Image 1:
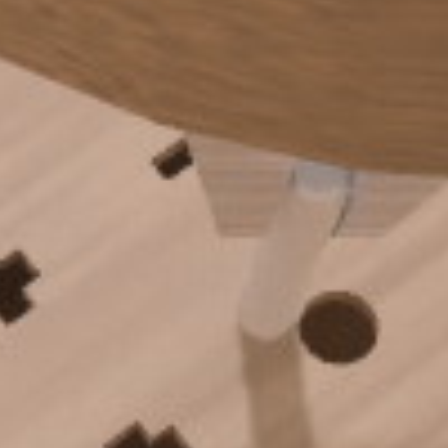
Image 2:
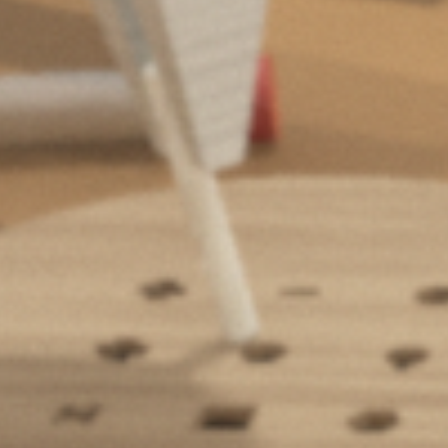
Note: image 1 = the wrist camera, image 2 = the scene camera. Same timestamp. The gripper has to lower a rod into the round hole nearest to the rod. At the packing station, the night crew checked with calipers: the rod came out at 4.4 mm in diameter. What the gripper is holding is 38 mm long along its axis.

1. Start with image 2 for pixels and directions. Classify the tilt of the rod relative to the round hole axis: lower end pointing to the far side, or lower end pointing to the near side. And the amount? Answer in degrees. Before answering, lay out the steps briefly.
If it were straight, the rod would be seen about 66° from end-on
It's seen about 61° from end-on
Its tail end leans 66 - 61 = 5° to the near side, so its lower end points to the far side
Answer: Far side, 5°
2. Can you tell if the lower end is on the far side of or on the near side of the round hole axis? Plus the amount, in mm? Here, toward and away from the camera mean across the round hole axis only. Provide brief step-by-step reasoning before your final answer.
Image 2: lower end at (242, 335), round hole at (263, 352)
Image 1: lower end at (265, 313), round hole at (338, 327)
Let g be the gap along the axis, d the offset away from image 2's camera, and s the offset to the right in image 2
s ≈ -2.3 mm
In image 2 it looks 2.5 mm out along the axis: 0.91 g + 0.41 d = 2.5
In image 1 it looks -5.6 mm across the axis (right is positive): -0.95 d + 0.3 s = -5.6
Solving: g = 0.4 mm, d = 5.2 mm
Answer: Far side, 5.2 mm
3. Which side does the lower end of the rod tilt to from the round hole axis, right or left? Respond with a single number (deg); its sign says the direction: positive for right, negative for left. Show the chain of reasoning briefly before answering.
Lower end at (242, 335)
20 mm back along its center line: (200, 197)
If it were straight, that would be at (222, 187)
The difference has a component of 23.5 px left
At about 8.22 px/mm, that's 23.5 / 8.22 = 2.9 mm
Its tail end leans asin(2.9 / 20) = 8° that way, so its lower end points right
Answer: 8
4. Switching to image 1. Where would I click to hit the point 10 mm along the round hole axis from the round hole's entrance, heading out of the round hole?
(354, 273)
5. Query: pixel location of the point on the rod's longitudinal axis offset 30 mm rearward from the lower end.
(306, 202)
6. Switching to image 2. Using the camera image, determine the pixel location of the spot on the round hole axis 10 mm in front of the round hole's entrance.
(254, 279)
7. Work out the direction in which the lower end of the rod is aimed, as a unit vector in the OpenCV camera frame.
[0.14, 0.77, 0.62]
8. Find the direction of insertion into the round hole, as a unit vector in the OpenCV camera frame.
[0.02, 0.85, 0.52]
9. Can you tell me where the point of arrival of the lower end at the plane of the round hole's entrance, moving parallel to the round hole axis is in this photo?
(242, 338)
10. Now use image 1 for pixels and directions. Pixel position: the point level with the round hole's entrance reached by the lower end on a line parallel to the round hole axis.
(264, 315)
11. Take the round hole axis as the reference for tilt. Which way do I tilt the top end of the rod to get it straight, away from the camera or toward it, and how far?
Away from the camera, 10 degrees
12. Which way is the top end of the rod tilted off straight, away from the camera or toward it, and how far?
Toward the camera, 10 degrees
